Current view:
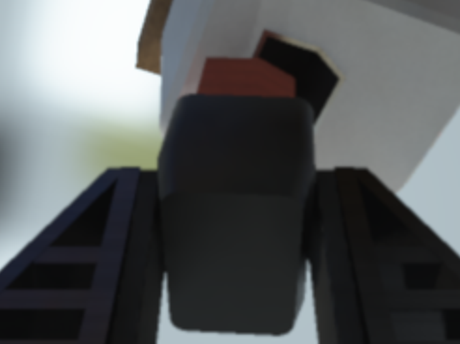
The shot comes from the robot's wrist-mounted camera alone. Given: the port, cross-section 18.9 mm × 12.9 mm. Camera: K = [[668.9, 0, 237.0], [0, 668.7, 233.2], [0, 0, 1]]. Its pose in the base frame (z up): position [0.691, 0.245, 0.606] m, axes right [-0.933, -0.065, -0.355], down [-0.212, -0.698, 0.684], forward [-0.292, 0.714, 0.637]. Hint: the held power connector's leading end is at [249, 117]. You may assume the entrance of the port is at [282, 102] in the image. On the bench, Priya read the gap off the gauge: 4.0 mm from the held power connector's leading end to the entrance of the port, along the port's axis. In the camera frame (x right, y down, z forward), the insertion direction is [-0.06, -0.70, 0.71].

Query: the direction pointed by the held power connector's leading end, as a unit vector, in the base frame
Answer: [-0.17, 0.98, 0.08]

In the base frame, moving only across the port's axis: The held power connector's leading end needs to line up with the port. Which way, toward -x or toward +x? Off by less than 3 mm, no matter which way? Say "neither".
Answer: -x

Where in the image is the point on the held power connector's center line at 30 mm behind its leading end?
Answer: [234, 242]

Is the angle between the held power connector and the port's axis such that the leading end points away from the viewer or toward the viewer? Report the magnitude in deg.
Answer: away, 9 deg

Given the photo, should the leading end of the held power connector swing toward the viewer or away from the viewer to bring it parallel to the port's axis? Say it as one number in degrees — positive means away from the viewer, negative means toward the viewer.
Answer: -9

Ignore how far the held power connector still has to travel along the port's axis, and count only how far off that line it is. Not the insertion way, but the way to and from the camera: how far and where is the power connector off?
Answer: 1 mm too close to the camera

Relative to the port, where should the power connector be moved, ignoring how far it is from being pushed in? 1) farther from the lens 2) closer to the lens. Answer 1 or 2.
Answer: 1

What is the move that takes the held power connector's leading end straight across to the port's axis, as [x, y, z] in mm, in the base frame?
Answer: [-5.0, 0.0, -1.6]

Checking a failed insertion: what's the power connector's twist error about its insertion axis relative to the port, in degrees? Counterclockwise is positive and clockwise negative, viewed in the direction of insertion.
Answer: 21°

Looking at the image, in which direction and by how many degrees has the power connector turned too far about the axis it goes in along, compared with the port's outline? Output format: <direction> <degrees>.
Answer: counterclockwise 21

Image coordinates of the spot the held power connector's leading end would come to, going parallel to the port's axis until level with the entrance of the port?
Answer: [247, 102]

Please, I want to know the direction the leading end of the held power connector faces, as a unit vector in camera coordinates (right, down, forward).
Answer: [0.07, -0.59, 0.80]

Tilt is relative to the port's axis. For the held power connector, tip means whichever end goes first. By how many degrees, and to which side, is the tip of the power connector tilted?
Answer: 6° to the right

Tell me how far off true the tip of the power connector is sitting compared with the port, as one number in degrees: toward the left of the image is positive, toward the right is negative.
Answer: -6°
